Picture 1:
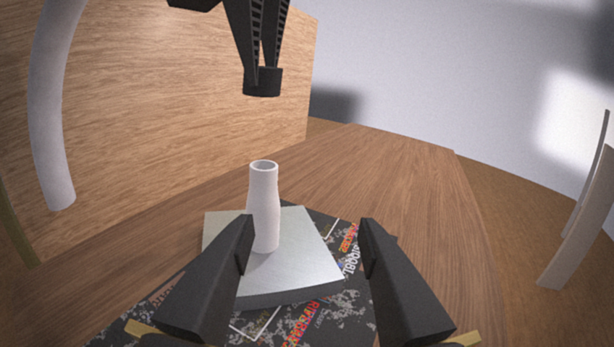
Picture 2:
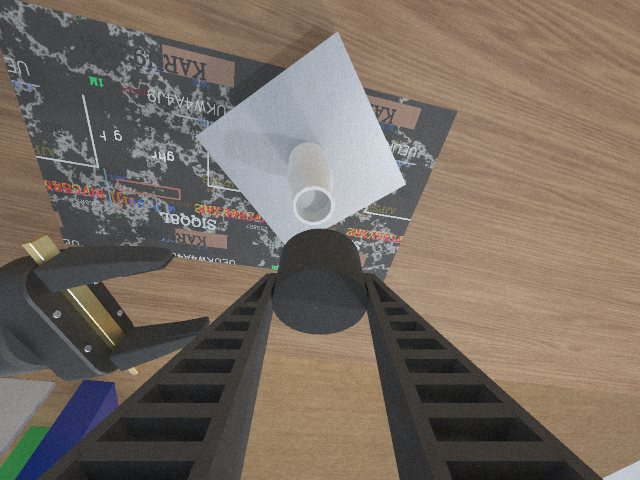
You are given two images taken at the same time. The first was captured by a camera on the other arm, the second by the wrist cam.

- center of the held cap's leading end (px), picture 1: [261, 93]
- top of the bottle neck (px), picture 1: [263, 164]
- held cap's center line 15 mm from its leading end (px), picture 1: [262, 77]
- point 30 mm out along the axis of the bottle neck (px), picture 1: [264, 135]
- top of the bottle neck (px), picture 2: [313, 206]
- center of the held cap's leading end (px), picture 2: [320, 261]
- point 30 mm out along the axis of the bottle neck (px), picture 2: [316, 228]
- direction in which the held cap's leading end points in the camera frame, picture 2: [0.00, -0.58, 0.82]
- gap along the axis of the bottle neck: 68.6 mm
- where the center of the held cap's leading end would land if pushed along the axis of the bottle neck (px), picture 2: [312, 198]
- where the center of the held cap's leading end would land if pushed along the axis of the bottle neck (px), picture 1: [258, 164]

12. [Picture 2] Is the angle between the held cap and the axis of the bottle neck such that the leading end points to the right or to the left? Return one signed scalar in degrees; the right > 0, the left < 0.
4

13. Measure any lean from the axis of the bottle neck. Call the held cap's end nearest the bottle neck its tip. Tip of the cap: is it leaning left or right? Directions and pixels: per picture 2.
Right.

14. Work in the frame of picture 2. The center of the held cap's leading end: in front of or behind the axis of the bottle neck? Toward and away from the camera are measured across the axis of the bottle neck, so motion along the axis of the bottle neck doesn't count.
in front

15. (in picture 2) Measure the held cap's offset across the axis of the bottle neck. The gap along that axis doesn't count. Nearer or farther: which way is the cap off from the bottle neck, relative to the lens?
Nearer

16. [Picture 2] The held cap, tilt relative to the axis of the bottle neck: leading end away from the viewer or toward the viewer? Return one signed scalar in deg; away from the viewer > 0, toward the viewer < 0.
-3

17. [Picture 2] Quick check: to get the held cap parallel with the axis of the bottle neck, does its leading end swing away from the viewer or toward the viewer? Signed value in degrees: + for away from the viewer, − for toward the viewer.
3
